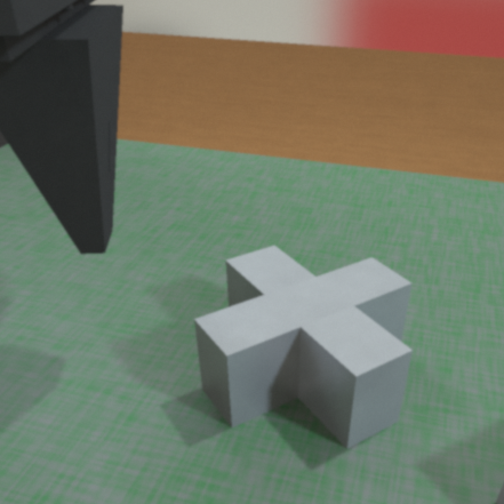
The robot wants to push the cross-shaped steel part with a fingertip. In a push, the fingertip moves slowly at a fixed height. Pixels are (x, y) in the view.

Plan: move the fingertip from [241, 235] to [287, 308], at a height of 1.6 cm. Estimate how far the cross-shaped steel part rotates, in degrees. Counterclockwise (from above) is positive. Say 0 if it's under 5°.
0
